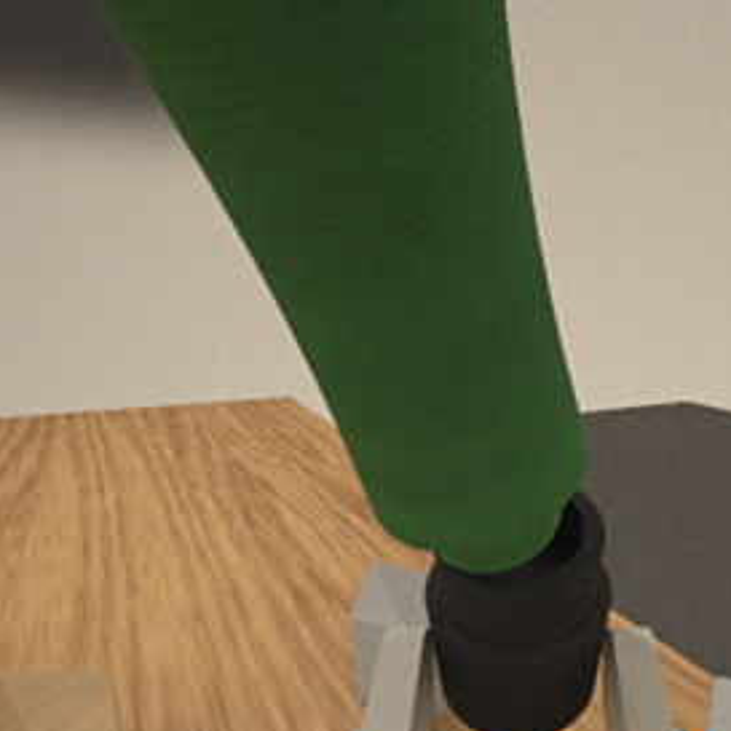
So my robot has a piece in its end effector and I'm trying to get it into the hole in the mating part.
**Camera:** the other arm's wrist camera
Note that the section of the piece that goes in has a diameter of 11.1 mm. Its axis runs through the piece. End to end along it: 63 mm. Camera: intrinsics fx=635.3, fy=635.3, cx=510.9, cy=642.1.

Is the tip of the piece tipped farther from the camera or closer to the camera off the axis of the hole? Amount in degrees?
2° farther

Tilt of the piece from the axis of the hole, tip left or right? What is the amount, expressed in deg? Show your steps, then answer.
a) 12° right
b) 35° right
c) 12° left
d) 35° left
Tip at (495, 522)
30 mm back along its center line: (334, 53)
If it were straight, that would be at (476, 24)
The difference has a component of 142.0 px left
At about 22.84 px/mm, that's 142.0 / 22.84 = 6.2 mm
Its back end leans asin(6.2 / 30) = 12° that way, so its tip points right
Final answer: a

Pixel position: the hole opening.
(518, 526)

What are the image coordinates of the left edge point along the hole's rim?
(451, 527)

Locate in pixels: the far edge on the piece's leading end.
(494, 477)

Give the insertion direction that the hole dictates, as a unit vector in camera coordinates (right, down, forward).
[0.01, 0.57, 0.82]

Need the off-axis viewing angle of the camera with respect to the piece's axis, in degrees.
45

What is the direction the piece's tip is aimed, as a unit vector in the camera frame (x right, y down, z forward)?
[0.21, 0.53, 0.82]

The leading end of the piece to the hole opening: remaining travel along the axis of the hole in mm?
1.2 mm

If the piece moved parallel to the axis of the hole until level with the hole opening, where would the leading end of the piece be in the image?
(495, 532)
